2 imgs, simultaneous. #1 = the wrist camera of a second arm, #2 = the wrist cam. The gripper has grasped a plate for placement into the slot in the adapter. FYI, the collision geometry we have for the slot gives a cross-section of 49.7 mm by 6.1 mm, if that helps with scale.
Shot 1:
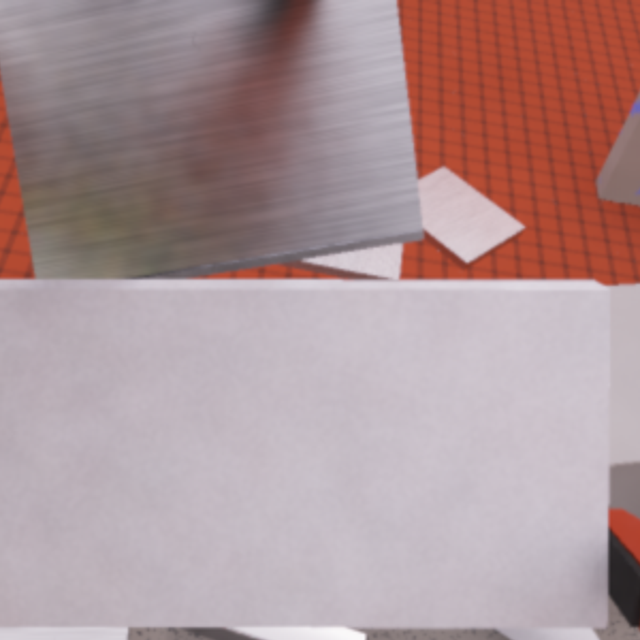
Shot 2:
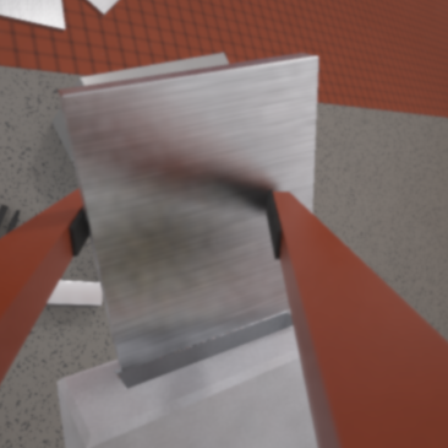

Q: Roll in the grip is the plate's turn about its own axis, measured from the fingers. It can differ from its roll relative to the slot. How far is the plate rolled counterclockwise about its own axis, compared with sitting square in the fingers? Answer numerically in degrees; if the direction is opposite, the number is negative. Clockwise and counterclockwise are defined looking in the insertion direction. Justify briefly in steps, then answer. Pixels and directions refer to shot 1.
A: Across its leading end, its midline runs from [48, 297] to [423, 235]
Square in the fingers, that would run from [97, 305] to [401, 219]
So it's rolled about 26° counterclockwise
Answer: 26
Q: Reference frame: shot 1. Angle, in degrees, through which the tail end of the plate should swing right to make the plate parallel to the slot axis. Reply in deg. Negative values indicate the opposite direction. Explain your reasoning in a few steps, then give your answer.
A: Leading end at [229, 267]
30 mm back along its center line: [193, 18]
If it were straight, that would be at [229, 28]
The difference has a component of 35.6 px left
At about 8.12 px/mm, that's 35.6 / 8.12 = 4.4 mm
Its tail end leans asin(4.4 / 30) = 8° that way, so its leading end points right
Answer: 8
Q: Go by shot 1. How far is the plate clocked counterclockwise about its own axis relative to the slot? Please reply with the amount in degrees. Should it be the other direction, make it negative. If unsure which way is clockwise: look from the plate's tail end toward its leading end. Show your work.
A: Across its leading end, its midline runs from [48, 297] to [423, 235]
Matched to the slot, that would run from [38, 294] to [421, 241]
So it's rolled about 7° clockwise
Answer: -7
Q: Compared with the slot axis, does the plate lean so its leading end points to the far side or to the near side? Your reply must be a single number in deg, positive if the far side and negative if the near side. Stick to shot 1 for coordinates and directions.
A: 4
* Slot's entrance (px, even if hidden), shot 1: [229, 304]
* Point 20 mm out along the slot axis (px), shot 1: [229, 146]
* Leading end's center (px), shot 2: [217, 327]
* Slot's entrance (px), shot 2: [217, 343]
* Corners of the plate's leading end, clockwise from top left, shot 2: [116, 355], [296, 291], [309, 302], [122, 372]
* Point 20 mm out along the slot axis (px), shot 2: [218, 270]
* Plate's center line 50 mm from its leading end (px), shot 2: [202, 129]
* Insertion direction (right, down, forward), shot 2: [-0.01, 0.94, 0.33]
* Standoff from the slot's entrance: 4.7 mm
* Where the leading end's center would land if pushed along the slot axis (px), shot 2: [217, 344]
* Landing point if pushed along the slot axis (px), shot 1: [229, 304]
